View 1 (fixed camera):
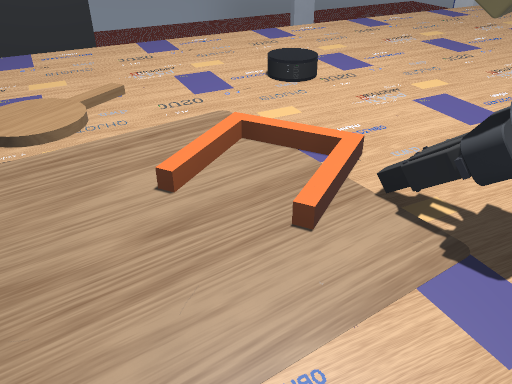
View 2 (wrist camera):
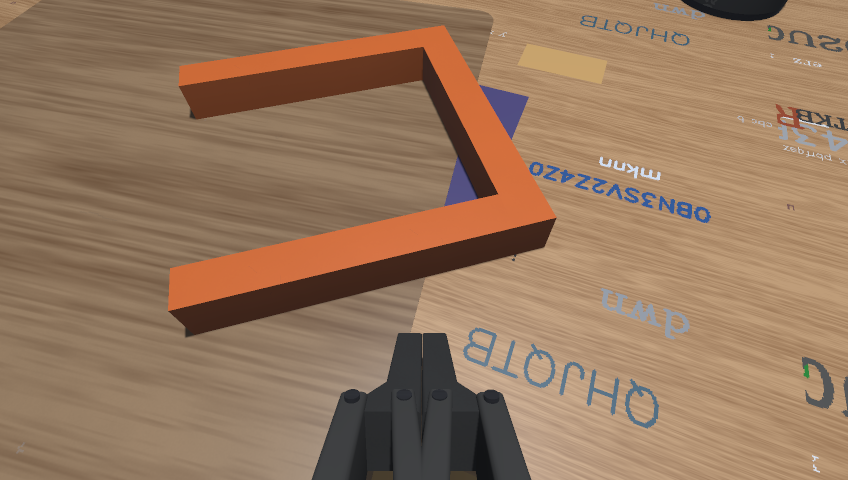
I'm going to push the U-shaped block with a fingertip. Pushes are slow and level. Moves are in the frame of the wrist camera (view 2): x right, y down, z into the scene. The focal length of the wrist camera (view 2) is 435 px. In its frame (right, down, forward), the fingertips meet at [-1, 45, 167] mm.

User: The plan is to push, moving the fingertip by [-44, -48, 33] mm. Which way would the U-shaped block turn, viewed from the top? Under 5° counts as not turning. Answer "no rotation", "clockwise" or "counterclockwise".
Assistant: clockwise
